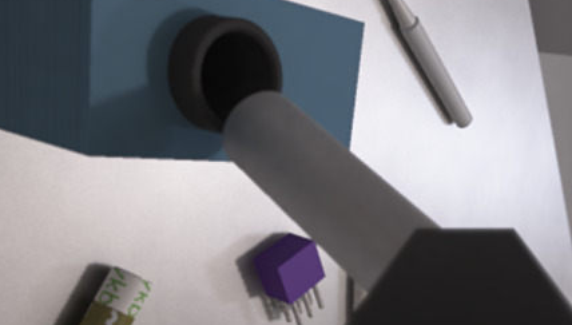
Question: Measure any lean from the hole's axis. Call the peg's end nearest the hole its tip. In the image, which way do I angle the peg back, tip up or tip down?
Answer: Tip down
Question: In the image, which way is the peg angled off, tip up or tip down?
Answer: Tip up
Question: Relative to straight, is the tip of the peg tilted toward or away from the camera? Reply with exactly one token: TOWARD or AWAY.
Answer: AWAY
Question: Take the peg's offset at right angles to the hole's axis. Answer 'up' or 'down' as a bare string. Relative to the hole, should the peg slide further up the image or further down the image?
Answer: up
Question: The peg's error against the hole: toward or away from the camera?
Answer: Away
